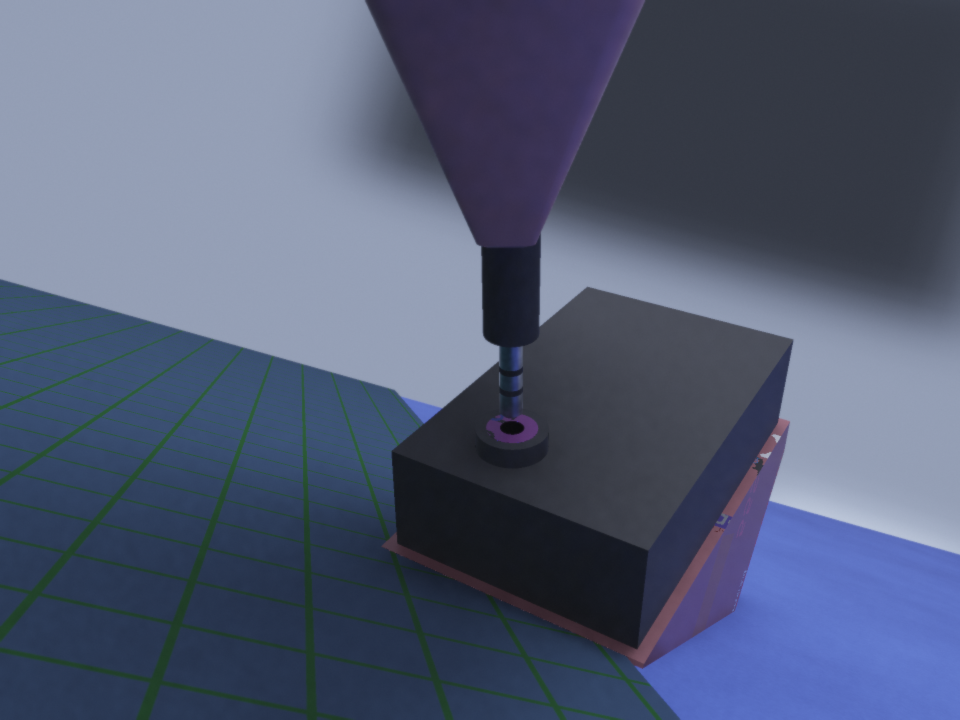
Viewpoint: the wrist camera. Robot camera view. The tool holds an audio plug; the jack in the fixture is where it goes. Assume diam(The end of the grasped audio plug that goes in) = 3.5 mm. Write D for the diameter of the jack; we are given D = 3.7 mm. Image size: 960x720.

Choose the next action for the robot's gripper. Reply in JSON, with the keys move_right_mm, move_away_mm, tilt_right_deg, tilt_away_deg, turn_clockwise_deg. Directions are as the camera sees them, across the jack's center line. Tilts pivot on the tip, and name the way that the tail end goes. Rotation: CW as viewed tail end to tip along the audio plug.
{"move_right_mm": 0.2, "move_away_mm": -0.6, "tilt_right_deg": 1, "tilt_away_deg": 1, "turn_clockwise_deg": 0}
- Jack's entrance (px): [512, 427]
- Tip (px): [511, 413]
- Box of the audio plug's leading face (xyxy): [503, 409, 519, 418]
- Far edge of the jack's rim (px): [512, 421]
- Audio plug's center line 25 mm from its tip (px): [510, 263]
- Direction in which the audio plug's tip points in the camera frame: [0.02, 0.85, 0.52]
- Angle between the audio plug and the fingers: 0.0°
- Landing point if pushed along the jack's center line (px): [510, 425]
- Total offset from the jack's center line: 1 mm
